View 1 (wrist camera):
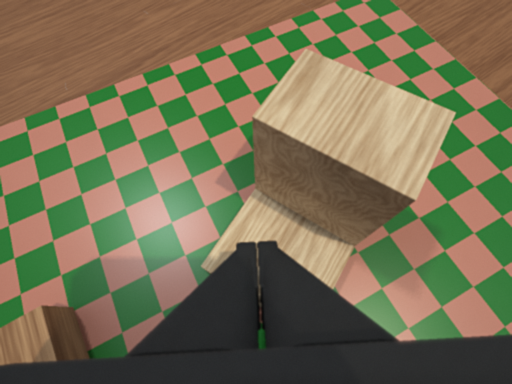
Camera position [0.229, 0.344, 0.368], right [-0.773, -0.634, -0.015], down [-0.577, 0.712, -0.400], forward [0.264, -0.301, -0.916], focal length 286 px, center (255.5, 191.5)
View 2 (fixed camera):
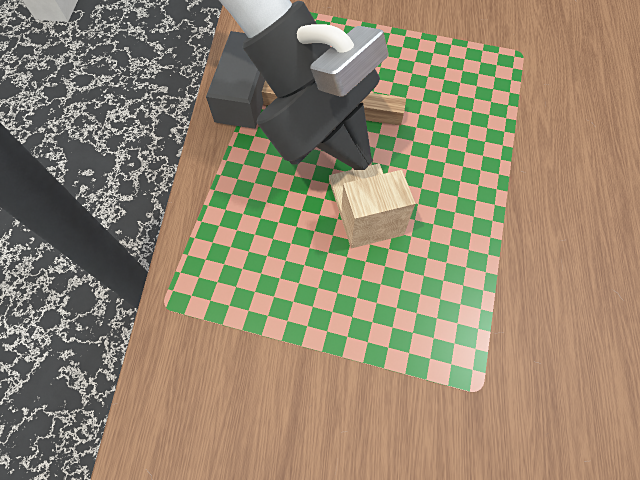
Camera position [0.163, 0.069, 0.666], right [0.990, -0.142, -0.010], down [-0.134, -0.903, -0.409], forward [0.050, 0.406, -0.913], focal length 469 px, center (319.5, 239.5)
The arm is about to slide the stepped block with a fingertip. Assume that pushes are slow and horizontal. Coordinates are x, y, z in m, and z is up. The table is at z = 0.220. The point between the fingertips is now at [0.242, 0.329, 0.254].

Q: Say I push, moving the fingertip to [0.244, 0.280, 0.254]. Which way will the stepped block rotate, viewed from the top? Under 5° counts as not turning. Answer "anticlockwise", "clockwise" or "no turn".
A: no turn

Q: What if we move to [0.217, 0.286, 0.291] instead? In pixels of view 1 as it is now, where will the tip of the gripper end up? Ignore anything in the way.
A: [412, 179]
